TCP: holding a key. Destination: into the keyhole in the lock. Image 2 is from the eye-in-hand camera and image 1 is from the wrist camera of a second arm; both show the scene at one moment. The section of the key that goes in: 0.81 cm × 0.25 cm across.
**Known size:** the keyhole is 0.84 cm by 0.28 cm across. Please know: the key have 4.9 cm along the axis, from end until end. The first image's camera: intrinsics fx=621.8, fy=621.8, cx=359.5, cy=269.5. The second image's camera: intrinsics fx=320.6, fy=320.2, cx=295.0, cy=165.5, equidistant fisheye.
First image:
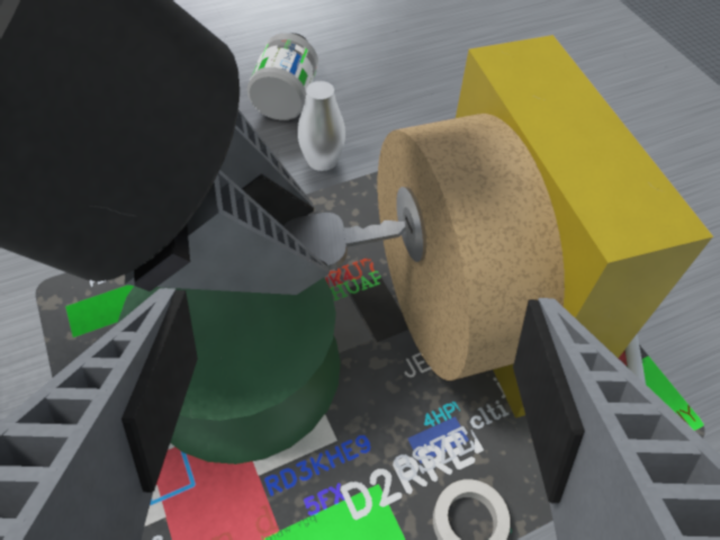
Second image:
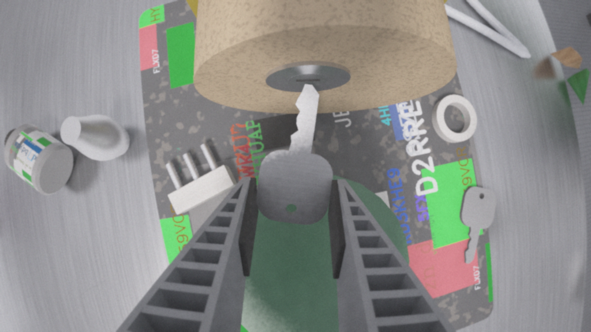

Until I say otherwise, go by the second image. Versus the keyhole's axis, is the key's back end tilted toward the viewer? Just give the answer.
No
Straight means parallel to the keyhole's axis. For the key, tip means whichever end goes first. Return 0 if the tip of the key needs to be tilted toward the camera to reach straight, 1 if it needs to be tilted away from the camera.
1
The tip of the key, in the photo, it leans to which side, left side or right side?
right
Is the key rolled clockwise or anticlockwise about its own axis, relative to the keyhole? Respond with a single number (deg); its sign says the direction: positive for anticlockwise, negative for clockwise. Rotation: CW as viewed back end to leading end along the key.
0
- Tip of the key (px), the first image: (404, 225)
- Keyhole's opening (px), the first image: (409, 224)
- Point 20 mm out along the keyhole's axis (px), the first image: (359, 235)
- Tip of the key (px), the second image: (308, 85)
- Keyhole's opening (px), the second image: (308, 80)
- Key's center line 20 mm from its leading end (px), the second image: (300, 141)
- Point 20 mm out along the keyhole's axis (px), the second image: (311, 136)
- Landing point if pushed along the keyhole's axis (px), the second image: (308, 80)
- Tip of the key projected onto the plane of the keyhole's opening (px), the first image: (409, 224)
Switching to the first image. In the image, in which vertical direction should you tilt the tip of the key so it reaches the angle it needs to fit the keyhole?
Up
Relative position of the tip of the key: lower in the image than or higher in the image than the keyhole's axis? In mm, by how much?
0 mm
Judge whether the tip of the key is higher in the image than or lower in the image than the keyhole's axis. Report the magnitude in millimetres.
0 mm
